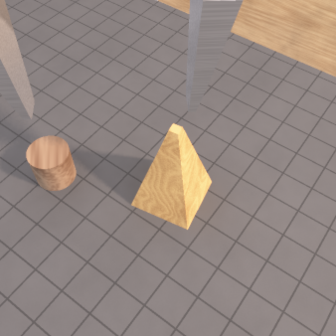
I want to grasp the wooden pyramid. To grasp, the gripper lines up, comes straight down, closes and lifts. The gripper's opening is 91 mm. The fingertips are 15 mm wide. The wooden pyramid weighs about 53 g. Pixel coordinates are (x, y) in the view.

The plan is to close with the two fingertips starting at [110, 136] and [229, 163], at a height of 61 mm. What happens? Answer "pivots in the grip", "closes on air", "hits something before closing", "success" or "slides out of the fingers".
success
